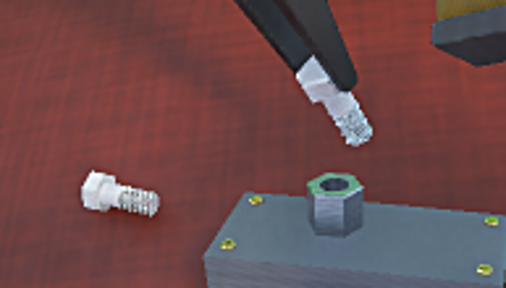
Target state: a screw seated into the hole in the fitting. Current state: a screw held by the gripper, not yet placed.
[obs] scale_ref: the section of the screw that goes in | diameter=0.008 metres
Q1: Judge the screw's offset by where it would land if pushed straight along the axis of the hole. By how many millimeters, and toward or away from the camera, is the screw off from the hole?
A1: 6 mm away from the camera.
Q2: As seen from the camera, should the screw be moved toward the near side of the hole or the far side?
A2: near
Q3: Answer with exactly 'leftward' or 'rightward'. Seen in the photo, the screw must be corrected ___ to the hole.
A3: leftward
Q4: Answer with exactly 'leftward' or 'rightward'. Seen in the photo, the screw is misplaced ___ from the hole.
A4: rightward
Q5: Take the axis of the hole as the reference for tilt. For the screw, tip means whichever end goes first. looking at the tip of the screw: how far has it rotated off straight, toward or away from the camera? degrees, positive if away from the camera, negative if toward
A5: +16.7°
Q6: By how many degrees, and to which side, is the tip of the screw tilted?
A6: 24.2° to the right
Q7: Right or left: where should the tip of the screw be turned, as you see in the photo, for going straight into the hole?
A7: left
